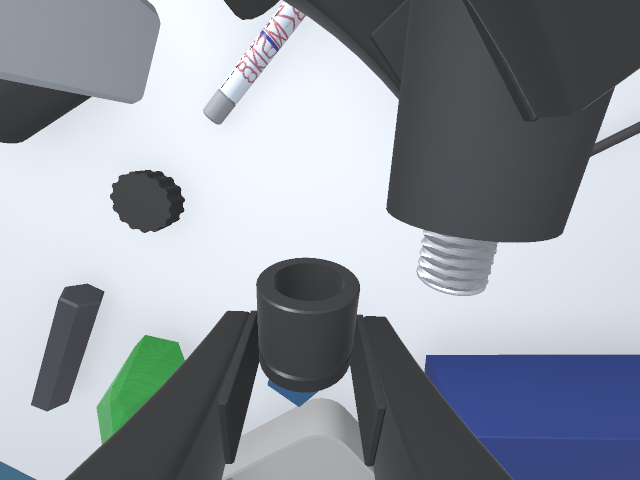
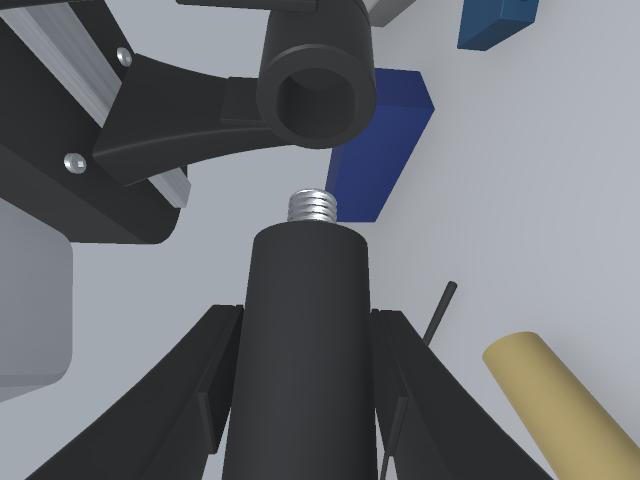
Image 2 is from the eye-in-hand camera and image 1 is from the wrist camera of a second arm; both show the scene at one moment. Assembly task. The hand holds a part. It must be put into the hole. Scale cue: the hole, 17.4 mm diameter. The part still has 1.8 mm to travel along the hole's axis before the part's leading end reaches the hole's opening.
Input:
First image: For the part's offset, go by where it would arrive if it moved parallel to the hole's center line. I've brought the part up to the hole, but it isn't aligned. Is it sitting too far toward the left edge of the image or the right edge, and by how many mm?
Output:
The right edge, 32.9 mm
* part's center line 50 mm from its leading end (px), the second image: (305, 372)
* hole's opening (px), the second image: (316, 108)
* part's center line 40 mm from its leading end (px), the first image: (490, 94)
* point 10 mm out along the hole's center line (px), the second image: (314, 145)
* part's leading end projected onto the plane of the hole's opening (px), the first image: (447, 285)
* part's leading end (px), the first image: (449, 279)
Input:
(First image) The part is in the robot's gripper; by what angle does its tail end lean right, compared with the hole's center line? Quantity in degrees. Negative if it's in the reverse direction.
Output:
-3
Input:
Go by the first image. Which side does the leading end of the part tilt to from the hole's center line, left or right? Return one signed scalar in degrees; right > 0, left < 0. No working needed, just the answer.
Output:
3
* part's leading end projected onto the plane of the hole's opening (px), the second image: (313, 197)
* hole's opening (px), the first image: (308, 279)
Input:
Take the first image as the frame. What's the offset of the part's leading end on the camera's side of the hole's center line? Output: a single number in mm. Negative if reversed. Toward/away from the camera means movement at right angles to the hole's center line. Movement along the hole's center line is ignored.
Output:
-10.2
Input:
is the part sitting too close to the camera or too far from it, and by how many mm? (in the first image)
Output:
too far from the camera, 10.2 mm
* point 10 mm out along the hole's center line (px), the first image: (310, 242)
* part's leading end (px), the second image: (312, 201)
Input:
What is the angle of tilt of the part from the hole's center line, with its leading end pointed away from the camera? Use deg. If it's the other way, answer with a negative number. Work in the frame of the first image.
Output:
1
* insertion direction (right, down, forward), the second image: [0.02, -0.92, 0.39]
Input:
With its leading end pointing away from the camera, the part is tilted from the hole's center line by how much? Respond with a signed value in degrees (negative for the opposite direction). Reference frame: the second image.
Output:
3
